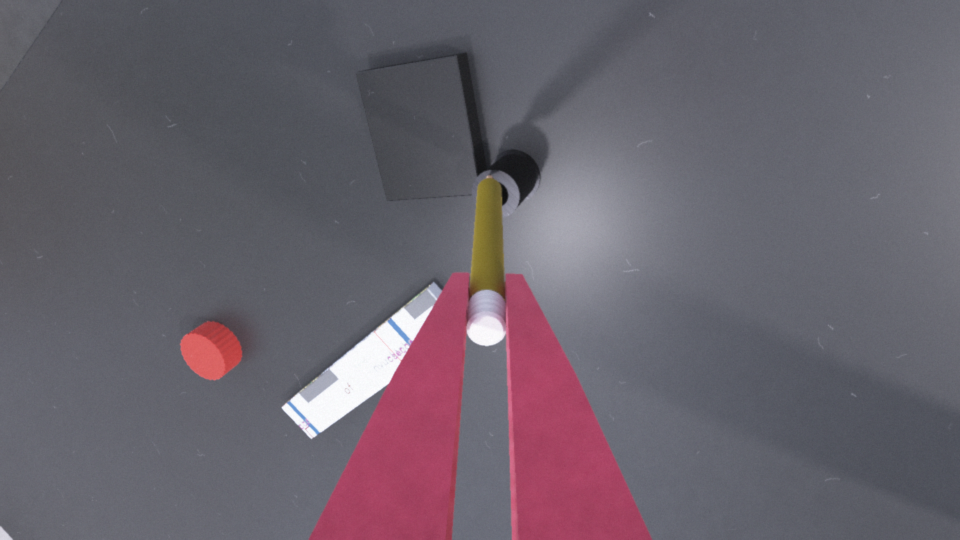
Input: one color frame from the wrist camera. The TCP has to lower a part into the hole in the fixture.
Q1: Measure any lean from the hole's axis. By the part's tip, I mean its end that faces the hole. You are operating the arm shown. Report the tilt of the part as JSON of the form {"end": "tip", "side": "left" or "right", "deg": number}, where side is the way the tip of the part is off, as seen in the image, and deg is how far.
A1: {"end": "tip", "side": "left", "deg": 19}
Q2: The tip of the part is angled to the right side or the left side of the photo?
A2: It is angled to the left side.
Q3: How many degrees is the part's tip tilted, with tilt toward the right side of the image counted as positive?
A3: -19°
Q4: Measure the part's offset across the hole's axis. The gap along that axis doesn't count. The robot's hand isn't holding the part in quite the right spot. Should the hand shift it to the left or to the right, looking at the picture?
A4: It should shift it to the right.
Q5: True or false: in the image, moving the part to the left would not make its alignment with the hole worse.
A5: False
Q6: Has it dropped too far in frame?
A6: No
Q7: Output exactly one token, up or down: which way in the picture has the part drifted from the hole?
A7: up
